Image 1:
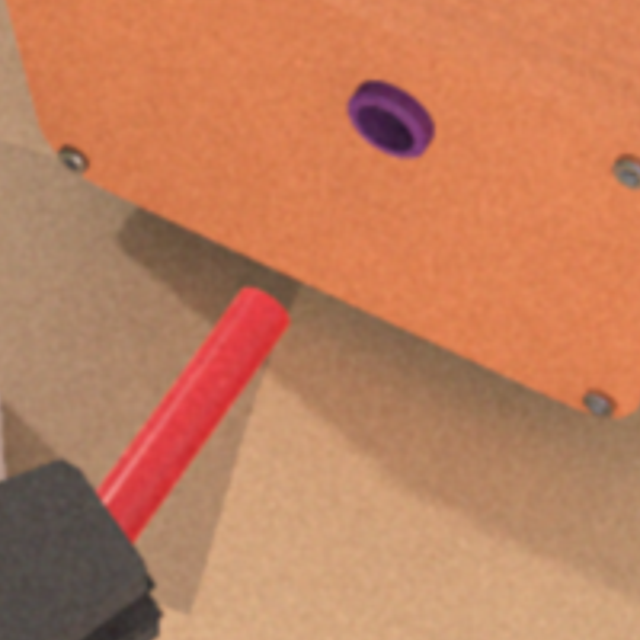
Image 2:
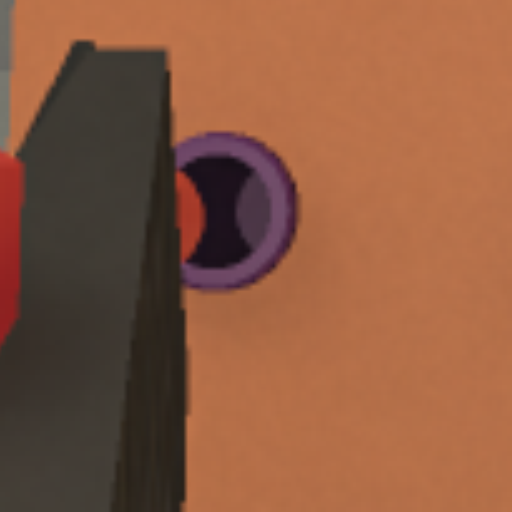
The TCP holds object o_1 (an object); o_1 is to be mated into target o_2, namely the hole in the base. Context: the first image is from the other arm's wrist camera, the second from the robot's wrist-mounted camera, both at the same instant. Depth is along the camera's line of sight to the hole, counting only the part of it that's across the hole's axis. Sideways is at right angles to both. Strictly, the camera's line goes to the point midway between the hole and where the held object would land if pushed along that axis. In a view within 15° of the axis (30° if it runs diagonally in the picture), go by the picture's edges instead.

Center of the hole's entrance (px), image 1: (385, 128)
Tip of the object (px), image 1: (265, 308)
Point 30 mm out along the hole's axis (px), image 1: (260, 317)
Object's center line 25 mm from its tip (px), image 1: (146, 473)
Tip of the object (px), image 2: (147, 219)
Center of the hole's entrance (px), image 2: (215, 211)
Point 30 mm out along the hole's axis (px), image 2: (130, 212)
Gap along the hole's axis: 28.3 mm
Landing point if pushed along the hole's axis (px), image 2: (224, 216)
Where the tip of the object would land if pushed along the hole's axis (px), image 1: (382, 131)
